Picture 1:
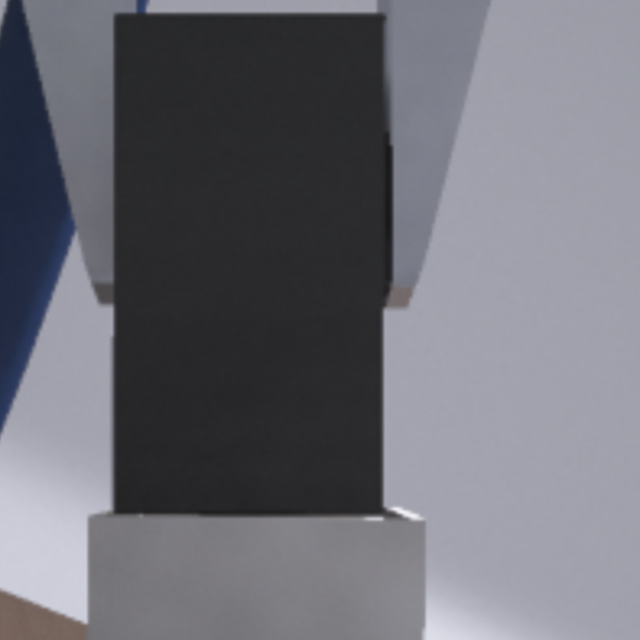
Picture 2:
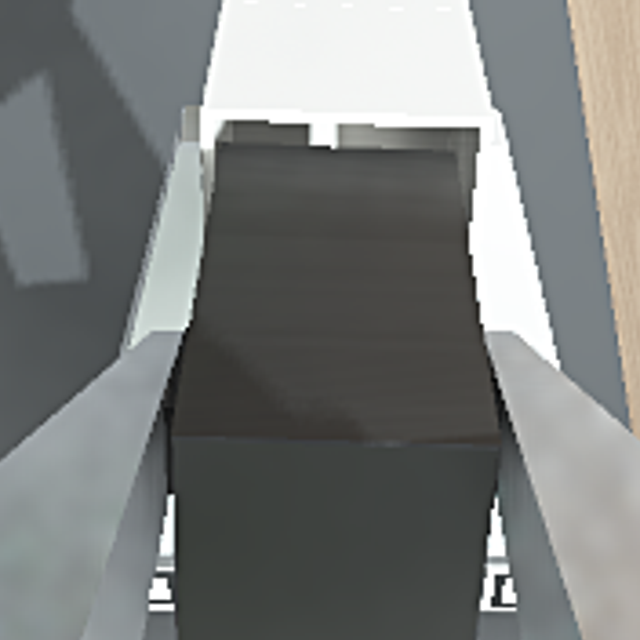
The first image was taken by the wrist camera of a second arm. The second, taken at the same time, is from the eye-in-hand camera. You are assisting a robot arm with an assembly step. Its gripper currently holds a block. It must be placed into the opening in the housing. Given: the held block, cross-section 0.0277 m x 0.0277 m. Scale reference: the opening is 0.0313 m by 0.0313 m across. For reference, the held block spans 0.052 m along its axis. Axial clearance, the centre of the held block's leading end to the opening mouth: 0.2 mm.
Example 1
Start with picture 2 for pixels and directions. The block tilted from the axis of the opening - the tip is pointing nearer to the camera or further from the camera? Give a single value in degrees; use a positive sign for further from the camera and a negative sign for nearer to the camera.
0
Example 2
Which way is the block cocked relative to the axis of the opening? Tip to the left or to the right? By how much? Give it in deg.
0 deg
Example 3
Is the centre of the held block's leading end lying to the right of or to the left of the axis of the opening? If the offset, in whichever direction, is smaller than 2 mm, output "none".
none
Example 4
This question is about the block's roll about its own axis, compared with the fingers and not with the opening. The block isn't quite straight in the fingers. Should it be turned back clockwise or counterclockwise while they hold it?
It should be turned back counterclockwise, 2 degrees.
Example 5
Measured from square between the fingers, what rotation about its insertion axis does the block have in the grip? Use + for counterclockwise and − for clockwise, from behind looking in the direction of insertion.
-2°
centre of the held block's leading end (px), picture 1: x=252, y=509
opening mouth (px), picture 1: x=261, y=511
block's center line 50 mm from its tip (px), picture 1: x=254, y=72
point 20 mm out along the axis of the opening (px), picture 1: x=263, y=337
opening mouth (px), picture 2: x=342, y=236
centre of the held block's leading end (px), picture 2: x=334, y=244
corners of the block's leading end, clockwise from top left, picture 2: x=220, y=141, x=455, y=149, x=438, y=339, x=221, y=332
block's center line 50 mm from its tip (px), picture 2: x=330, y=550
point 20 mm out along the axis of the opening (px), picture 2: x=343, y=336
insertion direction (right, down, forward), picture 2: [-0.01, -0.48, 0.88]
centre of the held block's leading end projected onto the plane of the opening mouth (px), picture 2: x=334, y=243
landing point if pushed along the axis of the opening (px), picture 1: x=252, y=511
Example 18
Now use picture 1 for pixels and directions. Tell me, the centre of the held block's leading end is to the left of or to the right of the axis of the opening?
left
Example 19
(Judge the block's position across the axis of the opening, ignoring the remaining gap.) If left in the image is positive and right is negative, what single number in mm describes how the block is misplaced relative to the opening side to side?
+1.0 mm
